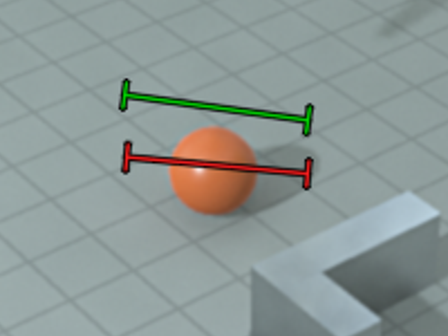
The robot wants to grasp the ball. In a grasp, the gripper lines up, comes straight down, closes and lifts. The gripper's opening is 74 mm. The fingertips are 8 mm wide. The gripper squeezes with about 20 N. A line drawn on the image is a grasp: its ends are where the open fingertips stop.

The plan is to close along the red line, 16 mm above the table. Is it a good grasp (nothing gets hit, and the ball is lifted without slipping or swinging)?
Yes.
